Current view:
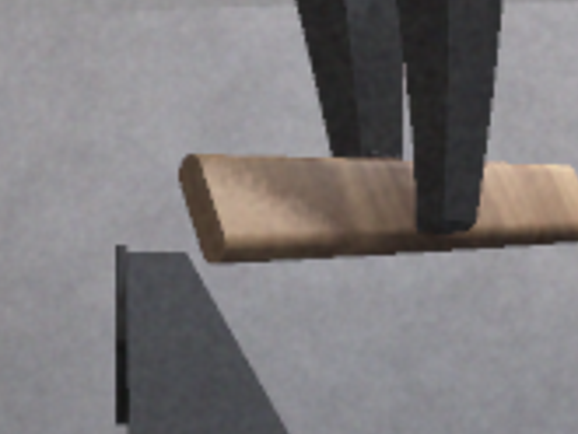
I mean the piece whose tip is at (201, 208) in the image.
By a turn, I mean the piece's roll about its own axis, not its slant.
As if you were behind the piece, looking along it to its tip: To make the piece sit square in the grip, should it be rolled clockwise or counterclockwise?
counterclockwise
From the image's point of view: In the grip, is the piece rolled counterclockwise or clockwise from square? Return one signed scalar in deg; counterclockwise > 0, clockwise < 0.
23.1
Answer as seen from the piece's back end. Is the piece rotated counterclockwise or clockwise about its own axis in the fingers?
clockwise
